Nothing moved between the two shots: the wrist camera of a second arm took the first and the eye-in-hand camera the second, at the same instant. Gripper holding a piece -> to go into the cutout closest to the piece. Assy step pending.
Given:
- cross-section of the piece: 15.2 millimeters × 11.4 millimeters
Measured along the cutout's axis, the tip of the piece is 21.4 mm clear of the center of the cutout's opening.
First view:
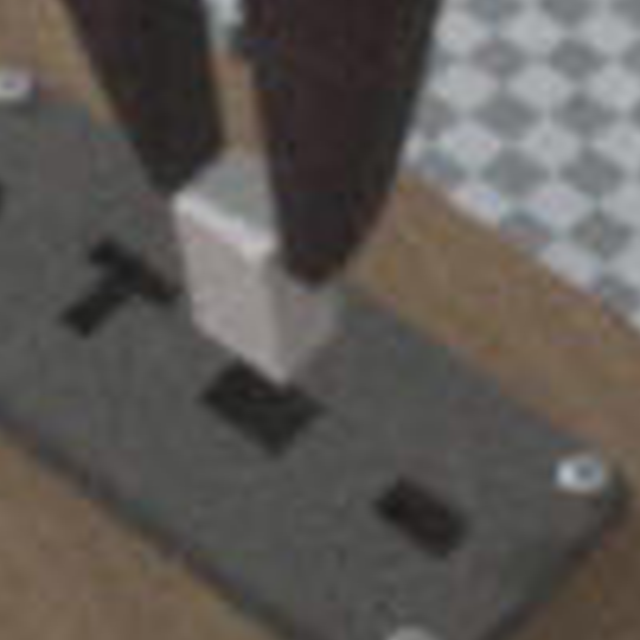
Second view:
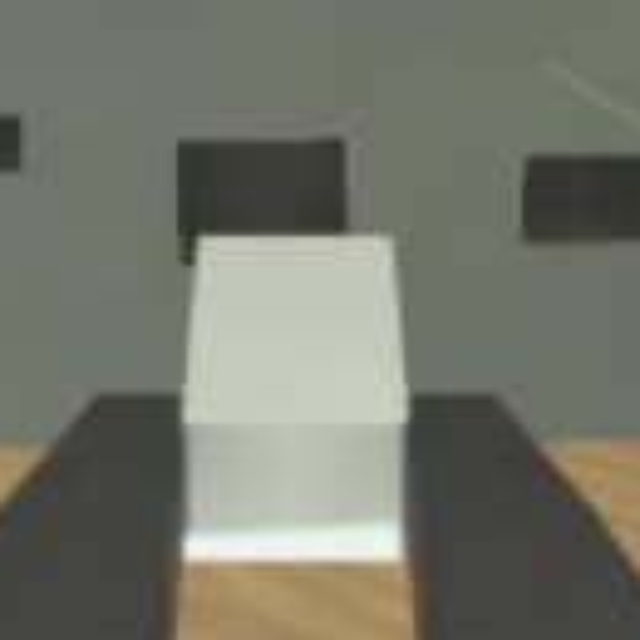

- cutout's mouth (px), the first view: (261, 402)
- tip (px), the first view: (267, 328)
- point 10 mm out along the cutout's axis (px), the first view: (262, 362)
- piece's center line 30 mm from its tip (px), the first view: (247, 200)
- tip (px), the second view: (295, 298)
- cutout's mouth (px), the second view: (264, 202)
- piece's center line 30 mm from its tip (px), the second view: (295, 491)
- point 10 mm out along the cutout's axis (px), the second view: (265, 237)
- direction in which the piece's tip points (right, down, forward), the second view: [0.00, -0.46, 0.89]
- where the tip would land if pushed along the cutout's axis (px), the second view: (288, 218)
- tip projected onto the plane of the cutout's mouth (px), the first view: (266, 417)

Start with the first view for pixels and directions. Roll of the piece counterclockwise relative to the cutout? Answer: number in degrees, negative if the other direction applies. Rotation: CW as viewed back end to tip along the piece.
0

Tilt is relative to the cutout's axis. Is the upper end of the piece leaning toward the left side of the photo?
Yes

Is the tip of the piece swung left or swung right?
It's swung right.

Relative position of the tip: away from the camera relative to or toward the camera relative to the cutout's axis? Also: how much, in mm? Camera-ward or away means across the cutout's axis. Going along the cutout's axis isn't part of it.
toward, 2.6 mm

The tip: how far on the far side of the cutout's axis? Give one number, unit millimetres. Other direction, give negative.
-2.6

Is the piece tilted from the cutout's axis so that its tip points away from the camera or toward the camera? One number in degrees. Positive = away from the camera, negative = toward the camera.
4

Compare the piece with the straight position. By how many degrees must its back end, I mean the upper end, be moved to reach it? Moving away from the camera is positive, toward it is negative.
+4°

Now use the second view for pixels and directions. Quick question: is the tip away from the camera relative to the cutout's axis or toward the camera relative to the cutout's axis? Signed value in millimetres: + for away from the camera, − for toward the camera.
1.6

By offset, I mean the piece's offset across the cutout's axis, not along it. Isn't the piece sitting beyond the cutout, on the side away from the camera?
Yes
